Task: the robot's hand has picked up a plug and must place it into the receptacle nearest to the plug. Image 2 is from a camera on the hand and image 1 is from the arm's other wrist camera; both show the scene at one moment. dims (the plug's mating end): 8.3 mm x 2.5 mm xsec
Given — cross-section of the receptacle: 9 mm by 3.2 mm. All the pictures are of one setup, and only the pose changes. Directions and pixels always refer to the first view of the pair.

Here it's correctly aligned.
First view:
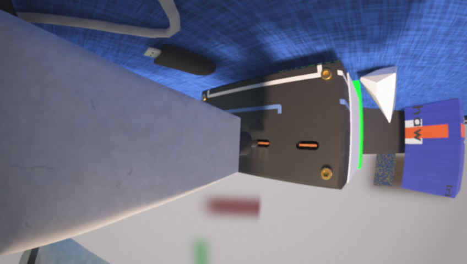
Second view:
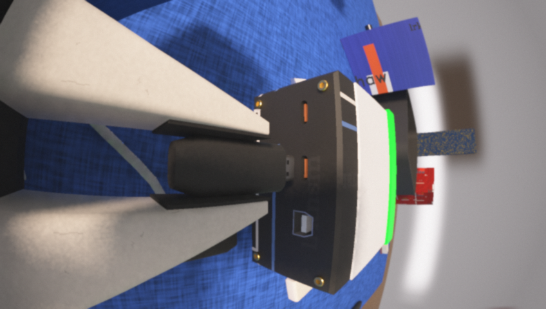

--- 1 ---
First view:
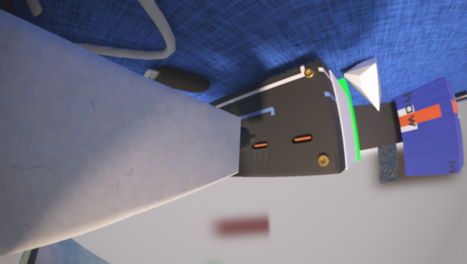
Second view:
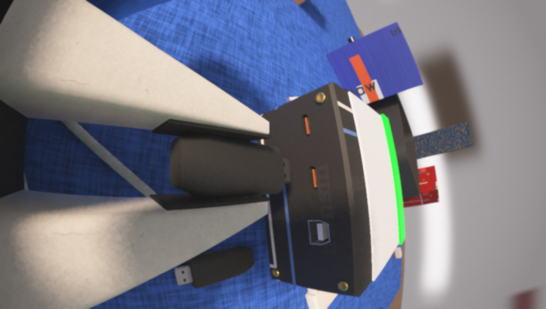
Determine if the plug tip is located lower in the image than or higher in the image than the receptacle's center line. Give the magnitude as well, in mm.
higher, 2.7 mm
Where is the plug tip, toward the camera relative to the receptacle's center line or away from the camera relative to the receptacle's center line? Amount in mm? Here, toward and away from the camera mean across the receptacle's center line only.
toward, 2.7 mm
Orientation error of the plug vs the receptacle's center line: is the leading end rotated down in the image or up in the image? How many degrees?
up, 6°
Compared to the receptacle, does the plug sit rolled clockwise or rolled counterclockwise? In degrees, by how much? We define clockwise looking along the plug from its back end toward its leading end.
clockwise, 1°

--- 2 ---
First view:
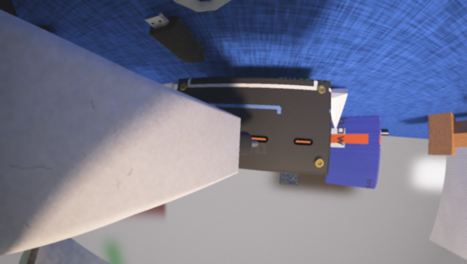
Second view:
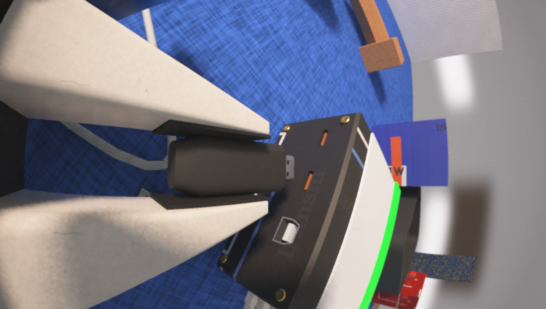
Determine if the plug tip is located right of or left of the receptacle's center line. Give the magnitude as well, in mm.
left, 2.0 mm
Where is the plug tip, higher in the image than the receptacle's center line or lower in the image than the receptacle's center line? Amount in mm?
lower, 2.0 mm
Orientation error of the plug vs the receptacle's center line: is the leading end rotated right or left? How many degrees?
right, 31°
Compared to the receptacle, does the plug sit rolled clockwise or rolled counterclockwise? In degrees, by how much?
counterclockwise, 1°

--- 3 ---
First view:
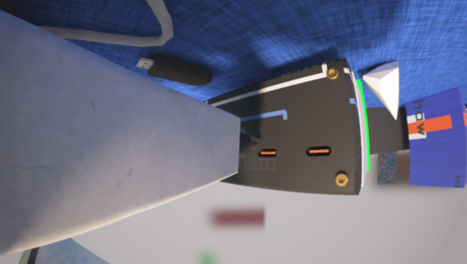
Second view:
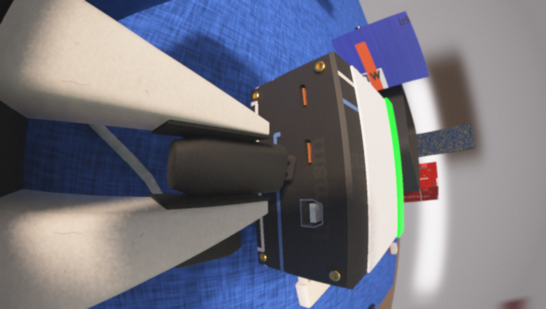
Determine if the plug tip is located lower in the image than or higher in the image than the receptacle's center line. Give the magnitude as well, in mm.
higher, 4.0 mm
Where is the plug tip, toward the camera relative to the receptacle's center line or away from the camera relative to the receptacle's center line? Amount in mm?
away, 4.9 mm
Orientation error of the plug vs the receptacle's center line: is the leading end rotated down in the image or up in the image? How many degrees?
0°
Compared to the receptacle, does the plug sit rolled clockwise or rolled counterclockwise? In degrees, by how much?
clockwise, 18°

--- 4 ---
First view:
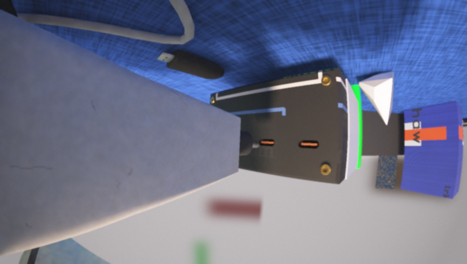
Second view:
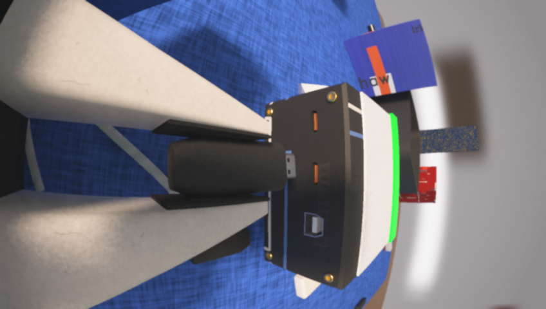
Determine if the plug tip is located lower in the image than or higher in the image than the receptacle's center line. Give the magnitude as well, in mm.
lower, 1.0 mm
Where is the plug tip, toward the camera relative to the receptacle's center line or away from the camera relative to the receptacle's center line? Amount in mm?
toward, 3.0 mm
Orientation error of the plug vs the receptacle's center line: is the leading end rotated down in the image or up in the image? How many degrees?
down, 1°
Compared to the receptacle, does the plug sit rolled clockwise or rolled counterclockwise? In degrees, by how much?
counterclockwise, 5°
